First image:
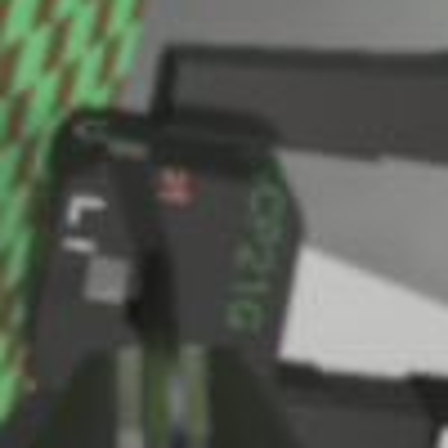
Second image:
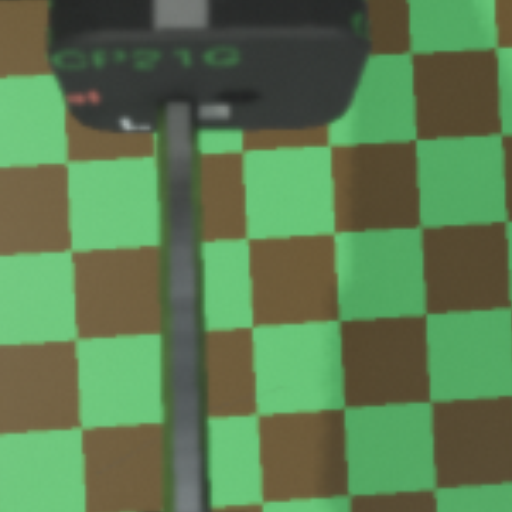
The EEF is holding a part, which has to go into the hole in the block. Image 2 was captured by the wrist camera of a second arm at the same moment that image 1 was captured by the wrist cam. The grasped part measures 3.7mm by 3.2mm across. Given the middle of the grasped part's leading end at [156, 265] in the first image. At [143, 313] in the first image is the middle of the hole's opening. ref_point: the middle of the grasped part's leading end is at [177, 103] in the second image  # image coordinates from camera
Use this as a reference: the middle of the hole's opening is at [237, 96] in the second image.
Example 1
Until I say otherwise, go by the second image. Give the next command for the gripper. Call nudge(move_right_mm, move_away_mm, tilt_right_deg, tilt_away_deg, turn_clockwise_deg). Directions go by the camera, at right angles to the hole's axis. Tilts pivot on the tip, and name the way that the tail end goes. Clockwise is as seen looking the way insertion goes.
nudge(5.2, 0.3, 0, -5, -3)
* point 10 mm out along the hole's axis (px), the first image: [153, 359]
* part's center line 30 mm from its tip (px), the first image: [162, 410]
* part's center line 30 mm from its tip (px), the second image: [186, 491]
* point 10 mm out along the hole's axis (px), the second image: [242, 213]
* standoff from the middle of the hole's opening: 0.6 mm
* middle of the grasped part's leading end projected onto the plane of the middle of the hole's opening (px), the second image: [177, 97]
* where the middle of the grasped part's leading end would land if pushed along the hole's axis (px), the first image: [156, 263]
